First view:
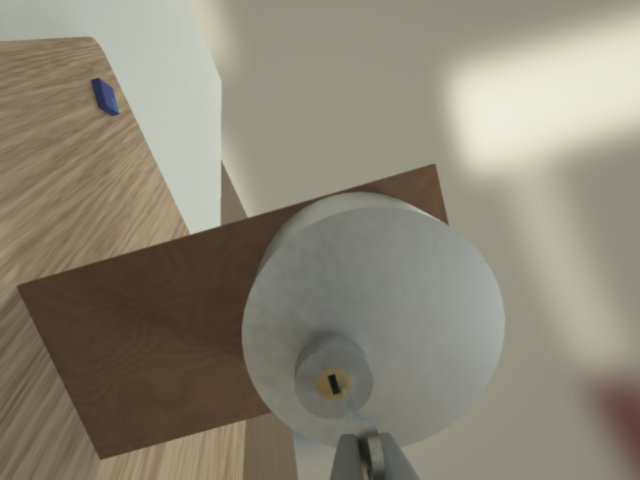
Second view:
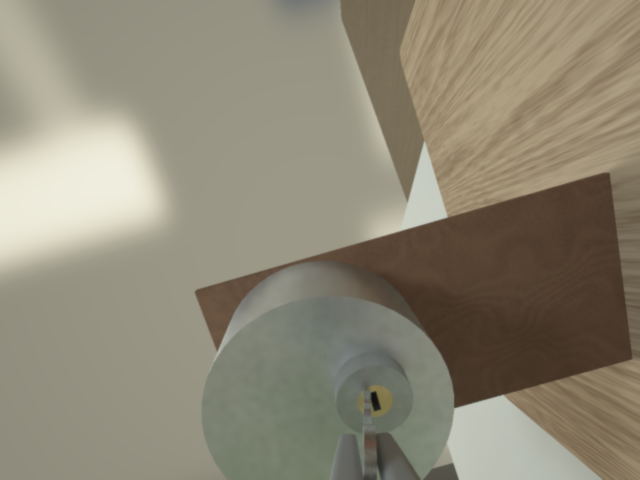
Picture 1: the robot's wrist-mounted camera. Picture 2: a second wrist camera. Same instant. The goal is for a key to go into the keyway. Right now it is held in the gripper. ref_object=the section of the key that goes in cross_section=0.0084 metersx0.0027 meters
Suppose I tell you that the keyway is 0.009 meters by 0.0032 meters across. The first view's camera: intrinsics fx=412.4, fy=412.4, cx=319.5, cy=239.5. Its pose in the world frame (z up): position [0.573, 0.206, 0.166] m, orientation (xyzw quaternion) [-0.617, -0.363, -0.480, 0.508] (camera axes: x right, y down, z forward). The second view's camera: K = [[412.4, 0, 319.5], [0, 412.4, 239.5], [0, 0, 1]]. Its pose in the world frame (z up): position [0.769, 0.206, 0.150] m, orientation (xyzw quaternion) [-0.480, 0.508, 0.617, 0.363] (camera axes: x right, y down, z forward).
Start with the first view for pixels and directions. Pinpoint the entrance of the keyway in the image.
(334, 384)

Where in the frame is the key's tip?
(343, 394)

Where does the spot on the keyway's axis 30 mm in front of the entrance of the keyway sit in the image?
(340, 435)

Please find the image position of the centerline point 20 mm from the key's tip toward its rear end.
(355, 424)

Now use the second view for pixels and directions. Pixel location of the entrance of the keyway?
(375, 401)

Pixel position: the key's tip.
(366, 392)

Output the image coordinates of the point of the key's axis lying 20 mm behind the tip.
(367, 427)

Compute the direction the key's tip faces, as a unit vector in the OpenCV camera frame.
[0.09, -0.26, 0.96]

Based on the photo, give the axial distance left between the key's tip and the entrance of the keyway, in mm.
0 mm

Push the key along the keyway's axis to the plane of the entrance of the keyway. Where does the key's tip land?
(366, 392)

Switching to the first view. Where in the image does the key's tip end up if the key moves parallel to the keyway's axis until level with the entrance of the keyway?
(343, 393)

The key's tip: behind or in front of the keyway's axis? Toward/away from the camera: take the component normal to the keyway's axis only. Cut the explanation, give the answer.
Behind

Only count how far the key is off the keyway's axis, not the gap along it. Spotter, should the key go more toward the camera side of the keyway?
Yes

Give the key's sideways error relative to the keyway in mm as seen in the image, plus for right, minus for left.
+3 mm

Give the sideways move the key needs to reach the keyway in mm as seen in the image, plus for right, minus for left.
-3 mm

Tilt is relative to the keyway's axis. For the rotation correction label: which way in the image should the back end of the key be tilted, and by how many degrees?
Left, 7°

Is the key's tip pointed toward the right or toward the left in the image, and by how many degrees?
Toward the left, 7°

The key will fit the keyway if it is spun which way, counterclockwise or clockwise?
counterclockwise

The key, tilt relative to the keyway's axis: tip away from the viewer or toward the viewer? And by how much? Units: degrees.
Away, 1°

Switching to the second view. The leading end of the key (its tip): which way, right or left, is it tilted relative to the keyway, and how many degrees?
Right, 8°

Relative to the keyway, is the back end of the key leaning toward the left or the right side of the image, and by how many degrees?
Toward the left side, 8 degrees

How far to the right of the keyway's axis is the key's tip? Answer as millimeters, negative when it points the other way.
-2
